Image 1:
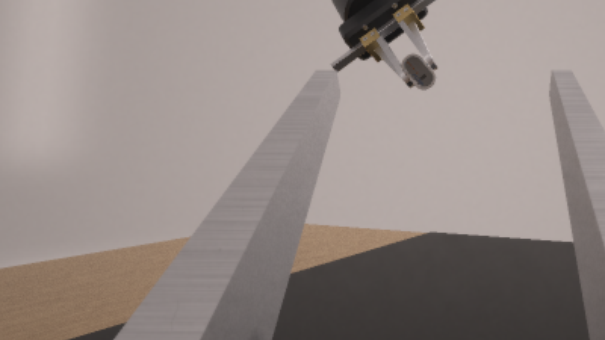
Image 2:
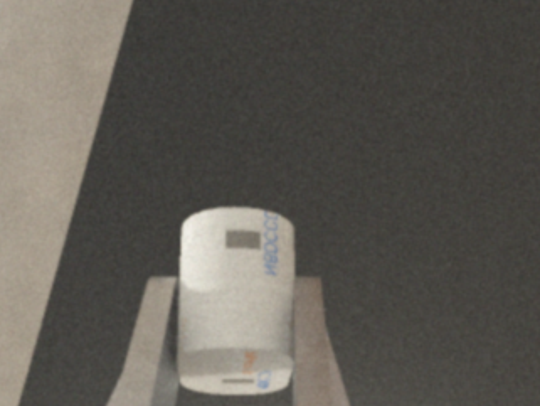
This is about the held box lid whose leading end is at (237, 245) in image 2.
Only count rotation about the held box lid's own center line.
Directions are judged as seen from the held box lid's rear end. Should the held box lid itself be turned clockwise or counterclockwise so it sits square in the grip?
counterclockwise

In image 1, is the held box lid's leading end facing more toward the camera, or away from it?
toward
